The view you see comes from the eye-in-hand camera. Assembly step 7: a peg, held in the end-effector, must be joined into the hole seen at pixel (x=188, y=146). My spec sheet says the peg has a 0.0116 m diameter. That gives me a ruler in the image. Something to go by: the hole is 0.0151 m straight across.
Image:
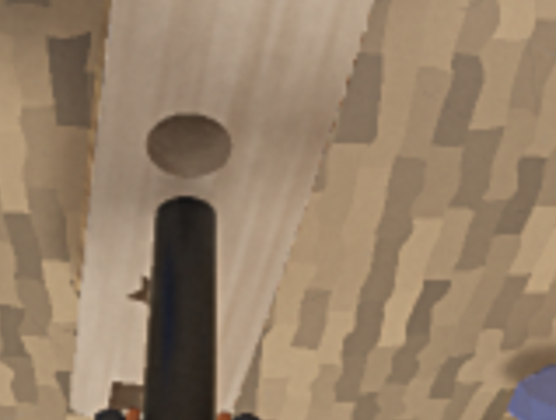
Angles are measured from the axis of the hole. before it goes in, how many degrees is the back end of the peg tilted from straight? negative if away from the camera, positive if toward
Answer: -2°

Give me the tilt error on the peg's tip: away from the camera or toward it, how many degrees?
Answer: Toward the camera, 2°

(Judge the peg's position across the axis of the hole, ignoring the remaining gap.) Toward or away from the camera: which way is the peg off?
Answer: Away from the camera
